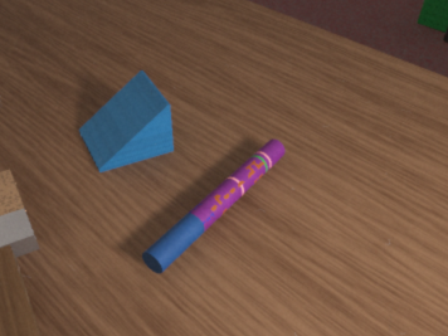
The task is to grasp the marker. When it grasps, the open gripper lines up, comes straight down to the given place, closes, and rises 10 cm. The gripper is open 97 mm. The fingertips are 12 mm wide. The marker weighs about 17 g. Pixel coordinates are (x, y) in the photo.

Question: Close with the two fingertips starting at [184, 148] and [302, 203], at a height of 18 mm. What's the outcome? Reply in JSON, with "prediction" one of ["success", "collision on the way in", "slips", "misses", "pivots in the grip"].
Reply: {"prediction": "misses"}
